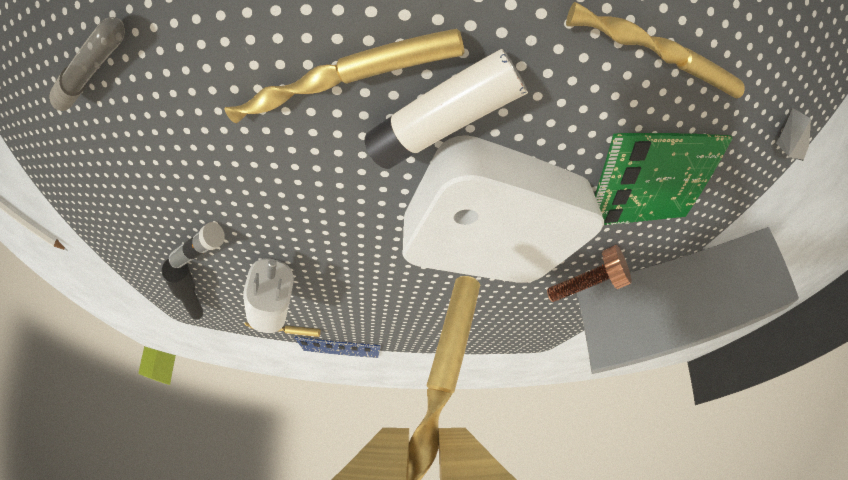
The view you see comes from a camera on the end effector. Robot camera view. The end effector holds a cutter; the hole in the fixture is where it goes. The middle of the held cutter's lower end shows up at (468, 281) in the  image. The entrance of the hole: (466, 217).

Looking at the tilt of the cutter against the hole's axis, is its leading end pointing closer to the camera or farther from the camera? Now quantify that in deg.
3° farther
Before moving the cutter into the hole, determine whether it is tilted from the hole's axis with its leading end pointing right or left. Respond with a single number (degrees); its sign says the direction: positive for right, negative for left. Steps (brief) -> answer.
Leading end at (468, 281)
50 mm back along its center line: (423, 446)
If it were straight, that would be at (476, 451)
The difference has a component of 52.2 px left
At about 3.9 px/mm, that's 52.2 / 3.9 = 13.4 mm
Its tail end leans asin(13.4 / 50) = 16° that way, so its leading end points right
Answer: +16
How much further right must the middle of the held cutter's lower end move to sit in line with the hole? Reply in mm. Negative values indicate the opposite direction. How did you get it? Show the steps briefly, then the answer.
Leading end at (468, 281), hole at (466, 217)
Gap along the axis ≈ 24.4 mm
Pushed straight in, it lands at (463, 217)
Its miss has a component of 2.9 px left
Scale that way ≈ 2.88 px/mm
Offset = 2.9 / 2.88 = 1.0 mm
Answer: +1.0
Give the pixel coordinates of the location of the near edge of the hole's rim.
(465, 209)
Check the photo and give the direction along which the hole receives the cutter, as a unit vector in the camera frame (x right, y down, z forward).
[0.00, -0.84, 0.55]
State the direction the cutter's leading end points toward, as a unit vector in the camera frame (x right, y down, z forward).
[0.27, -0.80, 0.54]
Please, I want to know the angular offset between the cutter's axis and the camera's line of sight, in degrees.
62
